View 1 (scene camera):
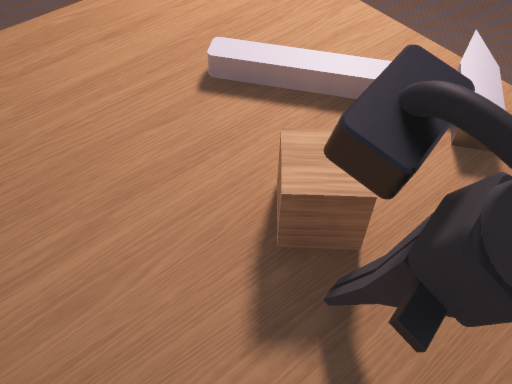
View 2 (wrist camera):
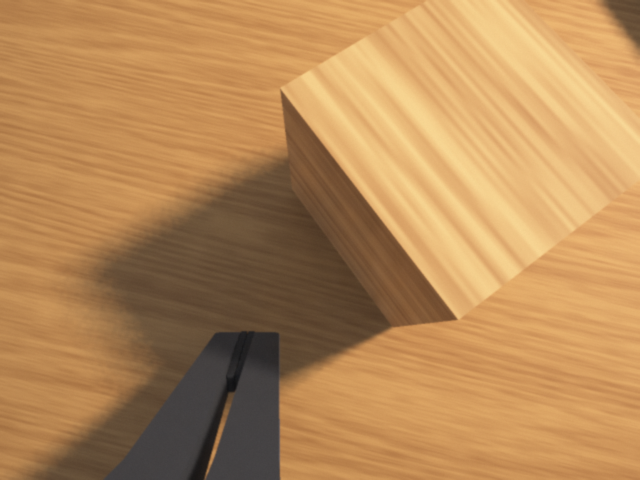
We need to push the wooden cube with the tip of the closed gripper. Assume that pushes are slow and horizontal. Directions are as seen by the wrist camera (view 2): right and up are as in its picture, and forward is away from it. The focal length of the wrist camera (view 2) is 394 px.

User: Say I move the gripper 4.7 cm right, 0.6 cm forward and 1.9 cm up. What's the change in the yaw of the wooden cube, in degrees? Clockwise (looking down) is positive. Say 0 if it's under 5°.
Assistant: -23
